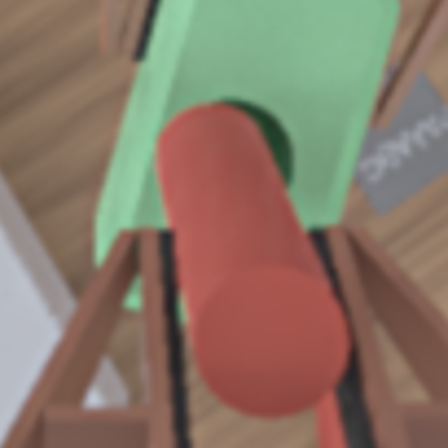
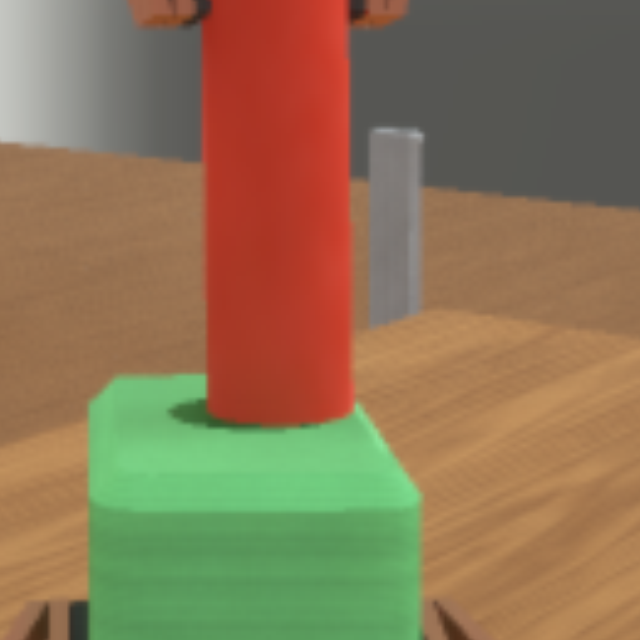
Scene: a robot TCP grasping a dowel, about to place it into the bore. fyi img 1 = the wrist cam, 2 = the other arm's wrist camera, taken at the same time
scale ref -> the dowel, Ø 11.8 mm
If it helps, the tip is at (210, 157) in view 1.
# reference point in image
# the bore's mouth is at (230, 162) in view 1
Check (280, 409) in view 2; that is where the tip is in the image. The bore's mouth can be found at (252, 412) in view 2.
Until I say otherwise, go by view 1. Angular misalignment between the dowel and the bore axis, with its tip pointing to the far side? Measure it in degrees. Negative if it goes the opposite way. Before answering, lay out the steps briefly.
If it were straight, the dowel would be seen about 15° from end-on
It's seen about 15° from end-on
Its back end leans 15 - 15 = 0°
So: 0

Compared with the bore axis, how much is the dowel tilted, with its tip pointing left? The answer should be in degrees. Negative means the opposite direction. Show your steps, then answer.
Tip at (210, 157)
50 mm back along its center line: (262, 318)
If it were straight, that would be at (249, 323)
The difference has a component of 14.0 px right
At about 12.75 px/mm, that's 14.0 / 12.75 = 1.1 mm
Its back end leans asin(1.1 / 50) = 1° that way, so its tip points left
So: 1

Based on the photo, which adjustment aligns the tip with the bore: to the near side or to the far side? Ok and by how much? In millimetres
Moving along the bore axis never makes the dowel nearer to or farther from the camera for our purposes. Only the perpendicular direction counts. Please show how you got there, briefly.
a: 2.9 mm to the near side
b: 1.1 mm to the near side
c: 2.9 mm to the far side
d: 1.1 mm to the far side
View 1: tip at (210, 157), bore at (230, 162)
View 2: tip at (280, 409), bore at (252, 412)
Let g be the gap along the axis, d the offset away from view 1's camera, and s the offset to the right in view 1
s ≈ -2.0 mm
In view 1 it looks -1.0 mm out along the axis: 0.27 g + 0.96 d + 0.02 s = -1.0
In view 2 it looks 0.3 mm out along the axis: 0.98 g + 0.16 d - 0.11 s = 0.3
Solving: g = 0.3 mm, d = -1.1 mm
So: d

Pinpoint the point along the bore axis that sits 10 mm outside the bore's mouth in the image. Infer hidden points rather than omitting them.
(238, 188)

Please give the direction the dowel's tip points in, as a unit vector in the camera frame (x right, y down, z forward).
[-0.01, -0.05, 1.00]

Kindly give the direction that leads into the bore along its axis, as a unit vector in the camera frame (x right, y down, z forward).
[0.01, -0.05, 1.00]

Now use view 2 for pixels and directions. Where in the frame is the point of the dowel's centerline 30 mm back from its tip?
(274, 38)

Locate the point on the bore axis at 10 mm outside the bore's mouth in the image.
(252, 289)

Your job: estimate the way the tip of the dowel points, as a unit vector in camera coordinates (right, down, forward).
[0.02, 1.00, 0.03]

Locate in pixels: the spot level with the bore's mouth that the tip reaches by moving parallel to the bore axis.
(280, 412)

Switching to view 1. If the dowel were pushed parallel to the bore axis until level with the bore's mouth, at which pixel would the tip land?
(210, 157)
